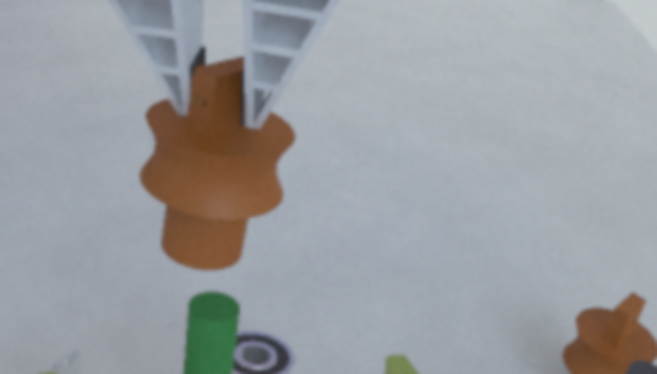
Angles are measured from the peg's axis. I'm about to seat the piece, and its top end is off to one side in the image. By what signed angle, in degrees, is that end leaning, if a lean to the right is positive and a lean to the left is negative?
4°
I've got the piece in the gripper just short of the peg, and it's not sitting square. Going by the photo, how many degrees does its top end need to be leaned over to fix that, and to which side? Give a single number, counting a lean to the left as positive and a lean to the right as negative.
4°
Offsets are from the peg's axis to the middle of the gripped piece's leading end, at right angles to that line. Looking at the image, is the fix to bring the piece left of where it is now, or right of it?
The fix is to bring it right.
